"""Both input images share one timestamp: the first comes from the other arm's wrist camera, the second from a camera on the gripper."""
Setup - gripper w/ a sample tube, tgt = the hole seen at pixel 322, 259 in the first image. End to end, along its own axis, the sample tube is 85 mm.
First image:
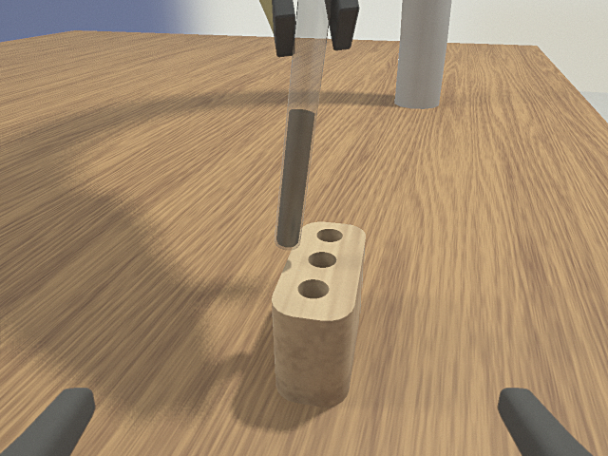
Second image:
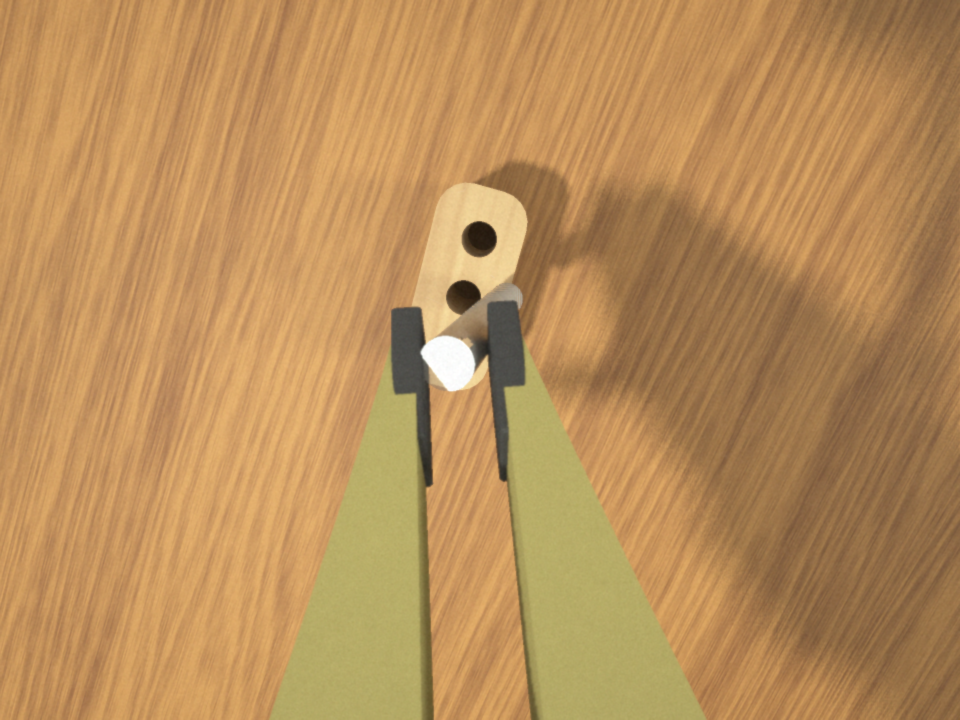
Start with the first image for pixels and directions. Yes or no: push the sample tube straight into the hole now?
No. Swing the sample tube's tail end 7 degrees left, pivoting on its tip. Shift the sample tube 1.27 cm right and 0.16 cm to the far side. Then slide it straight in.

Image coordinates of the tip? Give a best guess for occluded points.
(287, 244)

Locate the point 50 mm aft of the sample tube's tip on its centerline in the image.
(303, 104)

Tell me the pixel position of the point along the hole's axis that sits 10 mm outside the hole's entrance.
(322, 236)

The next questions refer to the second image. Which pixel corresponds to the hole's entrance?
(463, 297)

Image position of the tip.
(506, 298)

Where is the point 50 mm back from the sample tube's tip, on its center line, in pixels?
(479, 328)

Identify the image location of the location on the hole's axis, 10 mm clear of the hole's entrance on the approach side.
(461, 302)

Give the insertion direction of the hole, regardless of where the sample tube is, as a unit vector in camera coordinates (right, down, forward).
[0.03, -0.21, 0.98]

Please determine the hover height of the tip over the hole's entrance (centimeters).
0.78 cm

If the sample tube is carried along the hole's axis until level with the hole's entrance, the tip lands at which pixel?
(506, 295)

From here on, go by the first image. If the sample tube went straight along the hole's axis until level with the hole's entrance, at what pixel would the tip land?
(287, 262)

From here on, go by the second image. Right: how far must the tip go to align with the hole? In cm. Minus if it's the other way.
-1.28

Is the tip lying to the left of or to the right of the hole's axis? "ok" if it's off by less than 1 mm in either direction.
right
